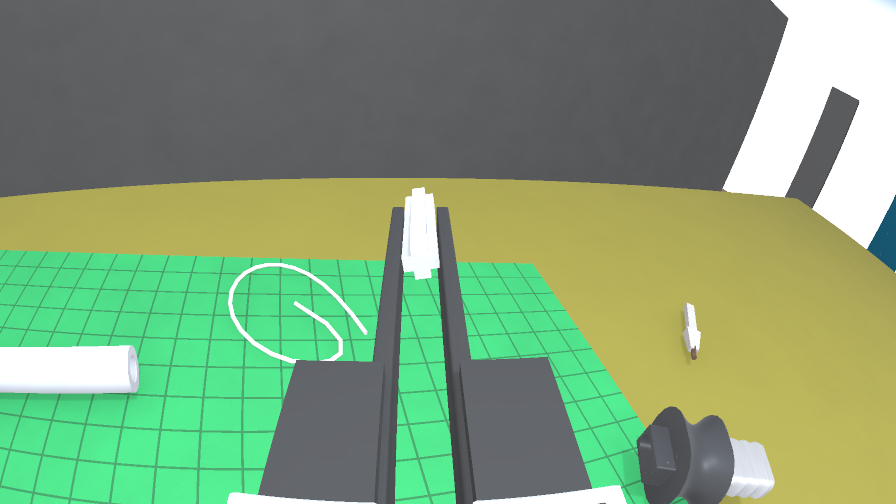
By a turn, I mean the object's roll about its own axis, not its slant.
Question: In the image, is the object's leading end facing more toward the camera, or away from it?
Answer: away

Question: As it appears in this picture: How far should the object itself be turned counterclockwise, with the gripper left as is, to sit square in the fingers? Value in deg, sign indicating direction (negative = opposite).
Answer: -8

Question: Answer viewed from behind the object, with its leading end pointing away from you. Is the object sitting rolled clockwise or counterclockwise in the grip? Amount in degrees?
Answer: 8 deg counterclockwise

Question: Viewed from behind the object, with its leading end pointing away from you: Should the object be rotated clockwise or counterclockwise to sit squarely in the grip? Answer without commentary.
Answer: clockwise
